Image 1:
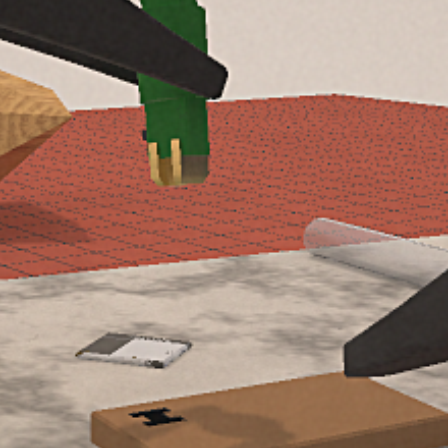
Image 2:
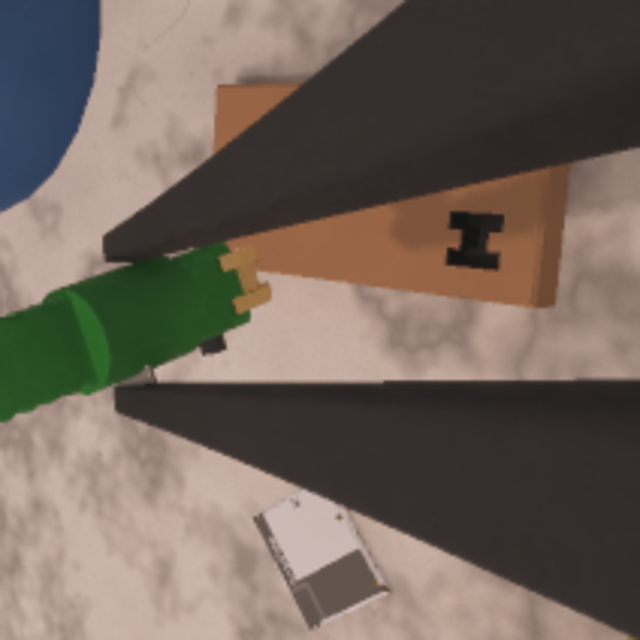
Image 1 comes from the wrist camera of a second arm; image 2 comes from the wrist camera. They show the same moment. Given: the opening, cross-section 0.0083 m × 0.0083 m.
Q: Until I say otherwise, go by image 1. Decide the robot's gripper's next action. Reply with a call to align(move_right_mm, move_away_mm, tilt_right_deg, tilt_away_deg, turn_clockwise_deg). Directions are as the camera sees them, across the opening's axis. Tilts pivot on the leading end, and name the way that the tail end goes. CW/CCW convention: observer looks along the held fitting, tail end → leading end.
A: align(-3.9, -7.0, 5, -12, 18)
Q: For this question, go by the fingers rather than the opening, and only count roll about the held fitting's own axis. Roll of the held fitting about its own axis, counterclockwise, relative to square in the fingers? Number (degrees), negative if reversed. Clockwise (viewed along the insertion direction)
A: +5
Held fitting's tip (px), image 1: [180, 185]
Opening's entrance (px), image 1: [157, 416]
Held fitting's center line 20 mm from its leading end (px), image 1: [173, 78]
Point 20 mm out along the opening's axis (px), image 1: [158, 319]
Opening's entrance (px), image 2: [474, 240]
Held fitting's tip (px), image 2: [248, 275]
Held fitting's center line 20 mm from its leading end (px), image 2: [144, 314]
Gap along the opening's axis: 44.8 mm
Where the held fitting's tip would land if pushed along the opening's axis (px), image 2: [430, 262]
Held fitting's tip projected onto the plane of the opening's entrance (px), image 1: [176, 405]
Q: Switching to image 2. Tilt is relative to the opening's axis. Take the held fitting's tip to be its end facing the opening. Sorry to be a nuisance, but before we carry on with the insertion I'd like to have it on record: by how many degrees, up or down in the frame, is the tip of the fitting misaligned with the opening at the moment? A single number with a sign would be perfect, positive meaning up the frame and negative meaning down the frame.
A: +12°
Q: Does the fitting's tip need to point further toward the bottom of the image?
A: Yes
